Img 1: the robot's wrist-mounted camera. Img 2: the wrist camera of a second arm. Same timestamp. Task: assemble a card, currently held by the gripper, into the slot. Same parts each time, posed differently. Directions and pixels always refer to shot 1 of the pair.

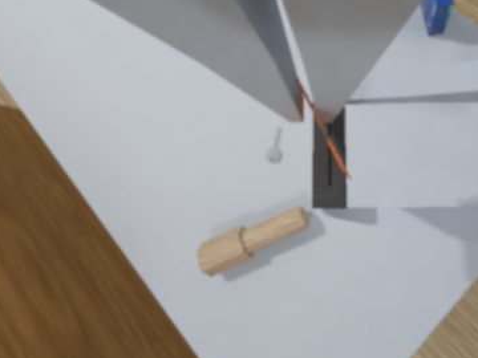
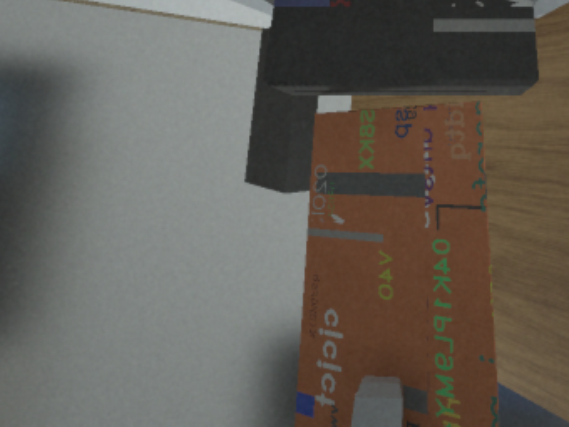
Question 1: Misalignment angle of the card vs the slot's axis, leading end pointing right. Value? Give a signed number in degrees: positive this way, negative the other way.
2

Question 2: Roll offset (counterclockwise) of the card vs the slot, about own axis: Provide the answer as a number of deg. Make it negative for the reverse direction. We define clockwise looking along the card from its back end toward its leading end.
27

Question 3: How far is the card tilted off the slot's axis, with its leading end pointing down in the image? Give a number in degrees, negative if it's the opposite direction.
-2

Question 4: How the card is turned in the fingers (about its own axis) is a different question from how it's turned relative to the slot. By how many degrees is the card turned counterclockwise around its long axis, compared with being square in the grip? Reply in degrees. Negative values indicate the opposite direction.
27

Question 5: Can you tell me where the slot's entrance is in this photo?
(329, 139)

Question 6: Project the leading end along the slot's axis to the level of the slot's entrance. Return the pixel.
(330, 140)

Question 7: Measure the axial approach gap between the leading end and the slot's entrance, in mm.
5

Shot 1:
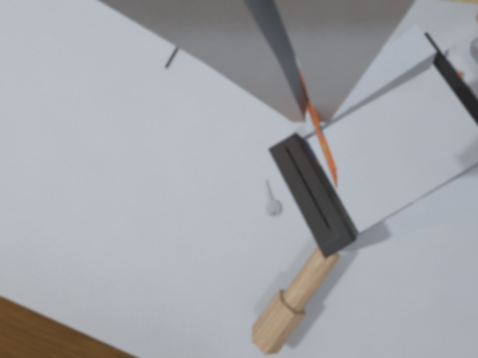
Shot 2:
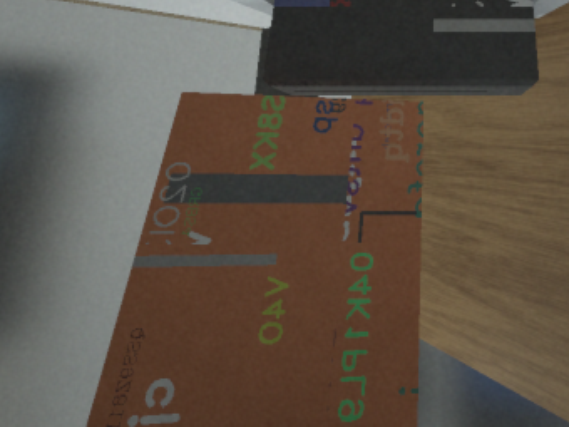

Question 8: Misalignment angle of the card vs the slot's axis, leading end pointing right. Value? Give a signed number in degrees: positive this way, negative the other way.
-6

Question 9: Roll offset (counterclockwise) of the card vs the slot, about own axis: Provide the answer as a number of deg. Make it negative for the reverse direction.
-9

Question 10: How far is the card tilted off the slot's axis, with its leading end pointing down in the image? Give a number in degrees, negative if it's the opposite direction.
3

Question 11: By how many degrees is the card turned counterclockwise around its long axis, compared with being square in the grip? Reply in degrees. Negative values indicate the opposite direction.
20

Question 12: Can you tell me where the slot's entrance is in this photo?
(306, 186)

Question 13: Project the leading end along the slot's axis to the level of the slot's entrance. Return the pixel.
(321, 145)

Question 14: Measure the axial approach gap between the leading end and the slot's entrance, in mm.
4

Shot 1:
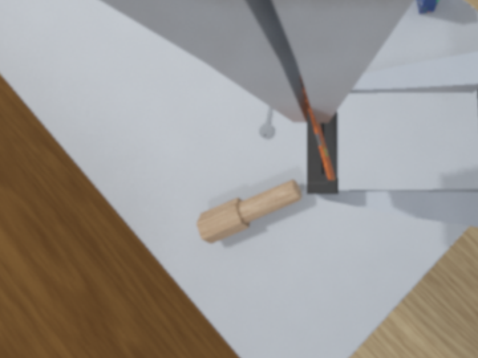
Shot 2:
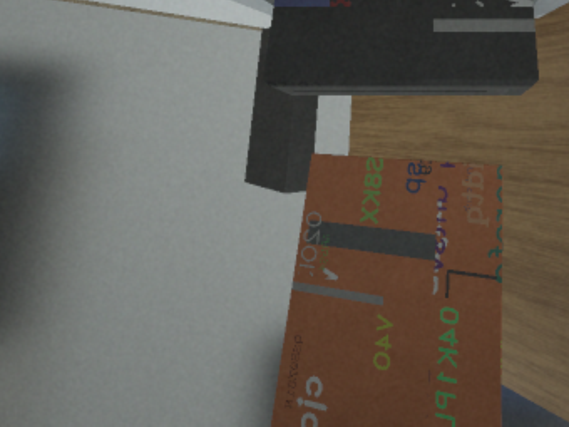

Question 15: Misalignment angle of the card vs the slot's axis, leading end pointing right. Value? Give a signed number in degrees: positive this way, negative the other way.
0

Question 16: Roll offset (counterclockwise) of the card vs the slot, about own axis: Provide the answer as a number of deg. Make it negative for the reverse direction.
16

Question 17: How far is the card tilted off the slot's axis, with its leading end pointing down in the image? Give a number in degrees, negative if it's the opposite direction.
3

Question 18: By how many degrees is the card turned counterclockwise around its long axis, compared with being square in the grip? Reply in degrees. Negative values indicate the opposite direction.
16

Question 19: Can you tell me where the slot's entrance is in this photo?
(323, 131)

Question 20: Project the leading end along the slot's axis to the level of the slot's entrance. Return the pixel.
(323, 137)

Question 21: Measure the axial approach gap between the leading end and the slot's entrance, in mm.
18

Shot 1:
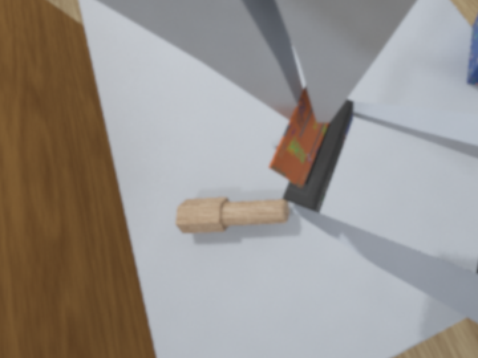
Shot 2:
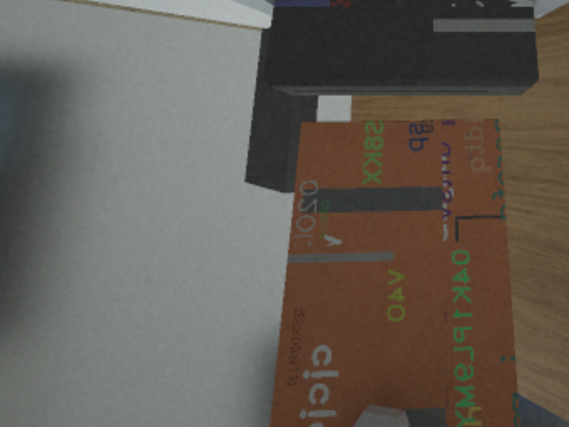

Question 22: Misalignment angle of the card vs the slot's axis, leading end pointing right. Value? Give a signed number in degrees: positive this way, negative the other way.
-1

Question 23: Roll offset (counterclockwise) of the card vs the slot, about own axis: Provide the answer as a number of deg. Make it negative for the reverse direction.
-2

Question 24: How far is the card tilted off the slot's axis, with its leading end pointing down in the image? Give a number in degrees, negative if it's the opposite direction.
-2

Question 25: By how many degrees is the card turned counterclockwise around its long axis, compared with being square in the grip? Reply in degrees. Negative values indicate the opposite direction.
-22

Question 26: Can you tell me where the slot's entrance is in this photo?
(322, 141)

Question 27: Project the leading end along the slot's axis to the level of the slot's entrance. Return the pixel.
(320, 147)

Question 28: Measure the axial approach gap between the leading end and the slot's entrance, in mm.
8

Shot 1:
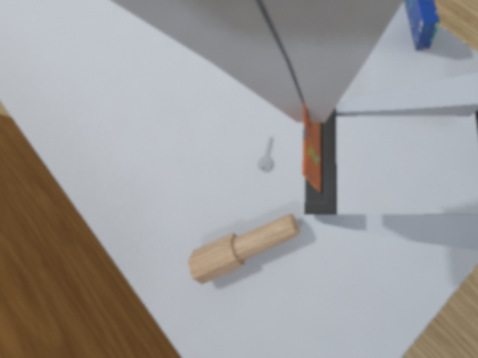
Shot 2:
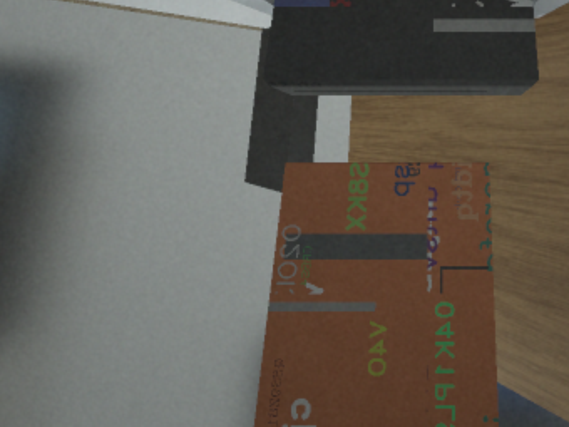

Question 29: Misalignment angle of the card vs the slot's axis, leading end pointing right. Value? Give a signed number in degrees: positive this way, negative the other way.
0

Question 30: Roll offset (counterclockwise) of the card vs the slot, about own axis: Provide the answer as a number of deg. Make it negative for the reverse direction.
0

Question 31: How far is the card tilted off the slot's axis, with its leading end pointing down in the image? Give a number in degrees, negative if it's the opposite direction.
0

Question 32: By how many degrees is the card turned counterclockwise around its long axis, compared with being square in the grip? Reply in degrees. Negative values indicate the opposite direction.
0

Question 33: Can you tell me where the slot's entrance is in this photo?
(321, 150)

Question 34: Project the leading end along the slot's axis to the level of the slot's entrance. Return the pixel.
(321, 150)

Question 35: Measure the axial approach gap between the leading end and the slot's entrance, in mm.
19

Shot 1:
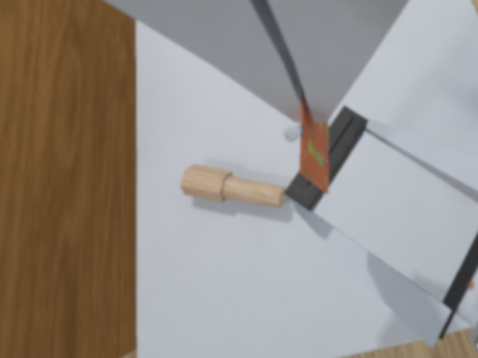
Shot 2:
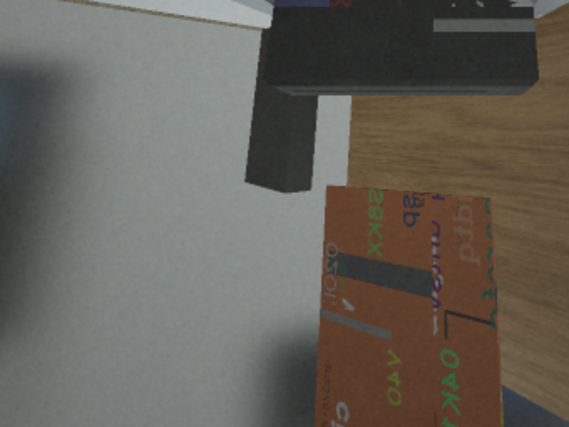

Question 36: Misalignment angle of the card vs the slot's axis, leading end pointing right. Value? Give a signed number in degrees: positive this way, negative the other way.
4

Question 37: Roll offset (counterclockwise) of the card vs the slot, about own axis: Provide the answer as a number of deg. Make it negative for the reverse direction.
34

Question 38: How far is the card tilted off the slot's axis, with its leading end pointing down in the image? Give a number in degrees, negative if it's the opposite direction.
1

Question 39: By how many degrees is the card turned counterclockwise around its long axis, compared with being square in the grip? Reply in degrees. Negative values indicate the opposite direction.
0

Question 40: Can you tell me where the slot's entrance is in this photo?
(331, 150)

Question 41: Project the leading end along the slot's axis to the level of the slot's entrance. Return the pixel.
(328, 154)

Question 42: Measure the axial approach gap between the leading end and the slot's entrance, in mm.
26
